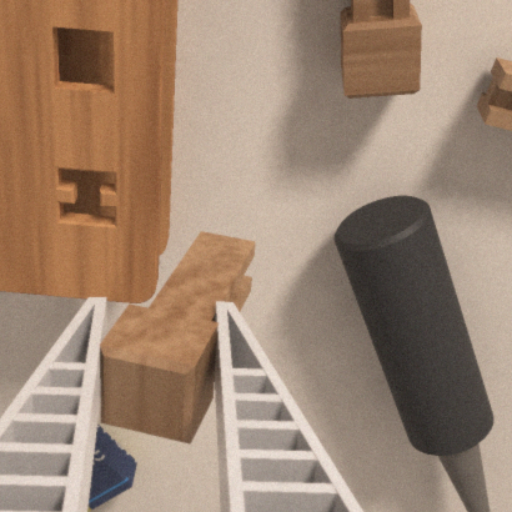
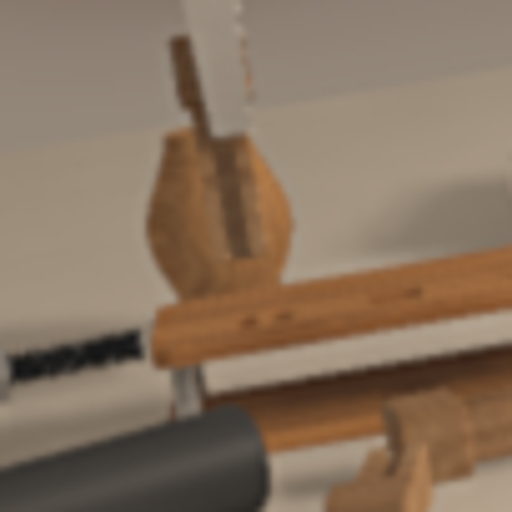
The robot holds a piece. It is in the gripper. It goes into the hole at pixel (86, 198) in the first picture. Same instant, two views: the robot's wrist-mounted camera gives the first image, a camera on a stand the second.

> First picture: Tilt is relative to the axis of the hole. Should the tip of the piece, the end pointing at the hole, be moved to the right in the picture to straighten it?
No
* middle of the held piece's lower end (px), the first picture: (226, 261)
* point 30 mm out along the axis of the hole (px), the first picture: (52, 274)
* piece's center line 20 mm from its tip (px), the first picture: (192, 317)
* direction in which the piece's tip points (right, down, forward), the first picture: [0.28, -0.55, 0.79]
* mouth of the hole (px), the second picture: (264, 318)
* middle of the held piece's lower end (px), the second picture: (241, 258)
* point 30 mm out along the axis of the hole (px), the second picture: (240, 168)
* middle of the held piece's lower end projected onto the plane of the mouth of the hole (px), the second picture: (256, 347)
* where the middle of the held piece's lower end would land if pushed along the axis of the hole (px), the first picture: (231, 219)

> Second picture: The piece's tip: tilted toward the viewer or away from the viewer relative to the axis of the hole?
toward

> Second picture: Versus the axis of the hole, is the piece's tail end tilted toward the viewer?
no
